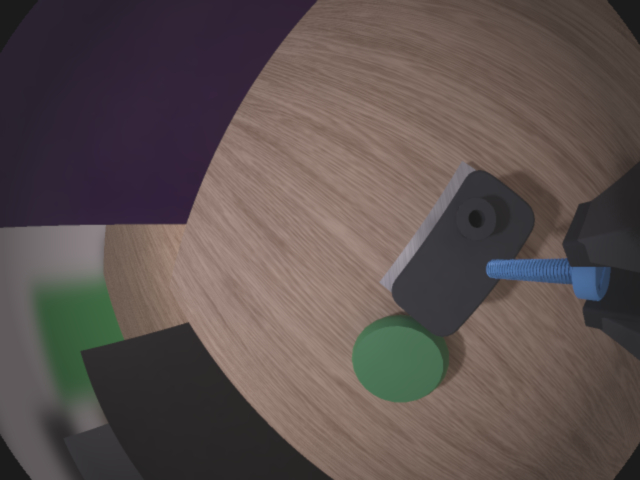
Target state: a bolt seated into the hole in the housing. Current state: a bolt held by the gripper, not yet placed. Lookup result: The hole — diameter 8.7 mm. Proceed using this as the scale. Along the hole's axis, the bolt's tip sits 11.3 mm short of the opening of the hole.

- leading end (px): [492, 268]
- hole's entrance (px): [476, 218]
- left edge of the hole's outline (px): [468, 218]
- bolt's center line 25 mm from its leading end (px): [534, 270]
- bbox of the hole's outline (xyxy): [468, 209, 485, 227]
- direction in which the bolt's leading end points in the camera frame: [0.01, 0.06, 1.00]
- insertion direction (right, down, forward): [0.47, -0.04, 0.88]
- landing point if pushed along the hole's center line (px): [487, 265]
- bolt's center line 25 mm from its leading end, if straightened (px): [507, 279]
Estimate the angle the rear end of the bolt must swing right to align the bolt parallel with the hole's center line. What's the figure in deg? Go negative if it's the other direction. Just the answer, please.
-27
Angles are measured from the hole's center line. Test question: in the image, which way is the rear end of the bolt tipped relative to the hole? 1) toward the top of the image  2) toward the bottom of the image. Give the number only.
1
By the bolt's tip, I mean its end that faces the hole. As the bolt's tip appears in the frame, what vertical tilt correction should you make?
Tip tilted up
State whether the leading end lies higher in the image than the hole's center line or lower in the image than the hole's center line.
lower
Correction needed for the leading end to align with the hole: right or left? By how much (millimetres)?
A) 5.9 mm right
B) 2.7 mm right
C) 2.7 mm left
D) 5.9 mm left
D
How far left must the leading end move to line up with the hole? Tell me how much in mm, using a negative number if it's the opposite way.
5.9
